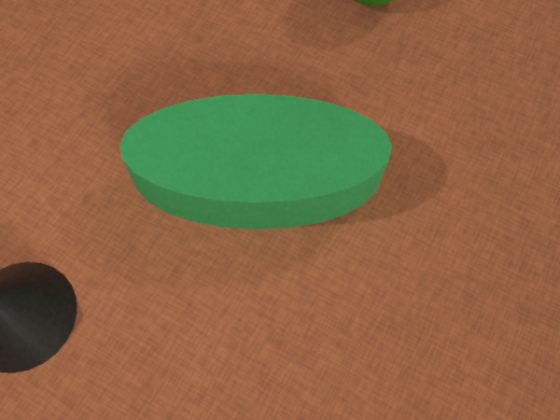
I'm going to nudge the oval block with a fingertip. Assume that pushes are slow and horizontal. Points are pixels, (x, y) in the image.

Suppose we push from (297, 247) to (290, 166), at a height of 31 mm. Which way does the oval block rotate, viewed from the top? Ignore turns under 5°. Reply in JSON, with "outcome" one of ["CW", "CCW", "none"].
{"outcome": "CCW"}

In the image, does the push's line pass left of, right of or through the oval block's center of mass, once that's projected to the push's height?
Right of it

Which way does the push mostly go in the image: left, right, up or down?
up
